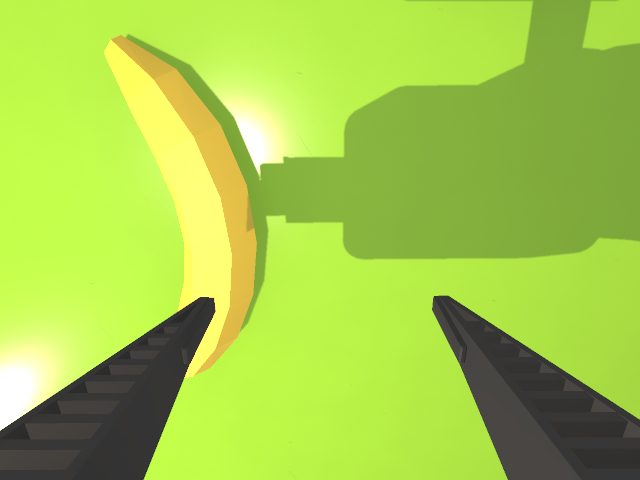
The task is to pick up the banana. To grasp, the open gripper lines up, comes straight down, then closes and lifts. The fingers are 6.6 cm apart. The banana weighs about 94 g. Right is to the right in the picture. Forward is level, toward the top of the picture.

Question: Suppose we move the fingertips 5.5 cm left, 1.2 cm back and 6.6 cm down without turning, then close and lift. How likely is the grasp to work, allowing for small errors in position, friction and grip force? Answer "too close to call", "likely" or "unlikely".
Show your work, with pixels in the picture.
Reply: Open fingertips: (137, 255) and (276, 255)
Their height above the table: 1.2 cm
Way in: clear.
The fingers overlap it by 1.7 cm from their tips.
Width at the pads: 3.4 cm
Once gripped, the pads press on it about 10° from head-on.
Weight: about 94 g
Center of mass: (201, 241), 1.1 cm horizontally from the middle of where it's gripped
The pads can hold that.
Answer: likely
